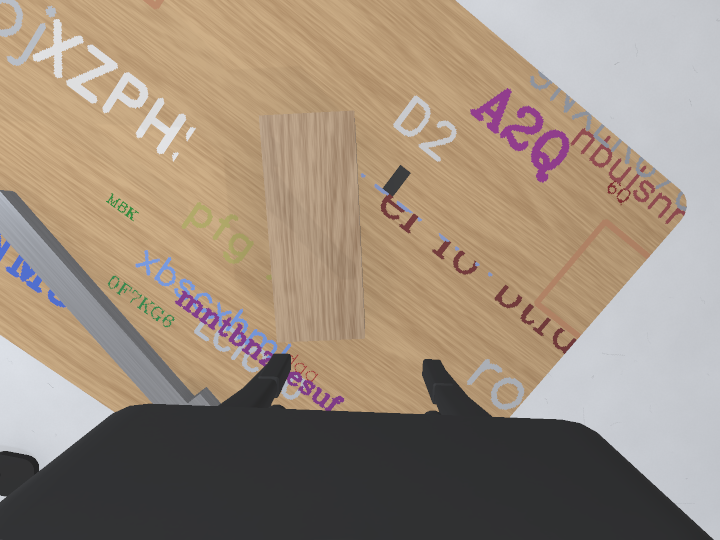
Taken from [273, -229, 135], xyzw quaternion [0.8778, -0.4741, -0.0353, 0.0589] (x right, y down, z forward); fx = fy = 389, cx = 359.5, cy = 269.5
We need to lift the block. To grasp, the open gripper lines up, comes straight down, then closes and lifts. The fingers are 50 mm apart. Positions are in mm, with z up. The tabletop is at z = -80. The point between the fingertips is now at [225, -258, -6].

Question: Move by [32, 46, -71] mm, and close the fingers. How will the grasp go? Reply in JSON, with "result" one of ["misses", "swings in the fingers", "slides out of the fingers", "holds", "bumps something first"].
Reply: {"result": "holds"}
